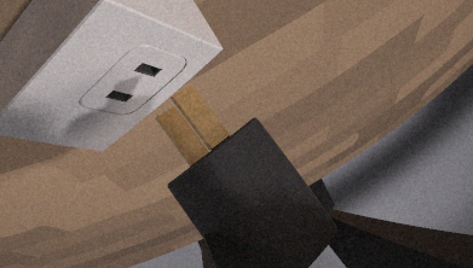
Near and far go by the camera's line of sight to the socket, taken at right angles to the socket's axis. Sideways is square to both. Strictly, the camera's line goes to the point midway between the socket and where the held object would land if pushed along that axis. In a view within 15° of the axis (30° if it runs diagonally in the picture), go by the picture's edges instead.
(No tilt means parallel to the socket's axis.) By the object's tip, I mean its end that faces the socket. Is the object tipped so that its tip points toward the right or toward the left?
Its tip points toward the left.
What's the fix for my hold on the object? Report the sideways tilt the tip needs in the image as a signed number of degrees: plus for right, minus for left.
14°
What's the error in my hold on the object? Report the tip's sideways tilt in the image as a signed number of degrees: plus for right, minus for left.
-14°
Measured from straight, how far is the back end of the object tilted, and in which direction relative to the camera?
17°, away from the camera
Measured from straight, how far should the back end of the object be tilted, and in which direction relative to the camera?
17°, toward the camera
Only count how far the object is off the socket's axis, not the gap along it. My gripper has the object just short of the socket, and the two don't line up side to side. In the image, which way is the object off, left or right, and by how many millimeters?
Right, 8 mm
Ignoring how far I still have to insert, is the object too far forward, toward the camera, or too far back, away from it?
It's too far forward.
